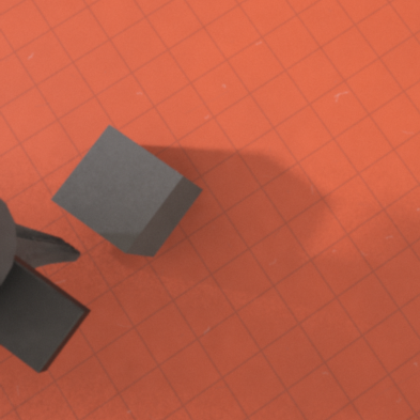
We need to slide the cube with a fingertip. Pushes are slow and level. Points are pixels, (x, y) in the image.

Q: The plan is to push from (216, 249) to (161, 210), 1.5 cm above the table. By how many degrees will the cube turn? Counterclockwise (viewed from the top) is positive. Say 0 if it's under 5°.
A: 0
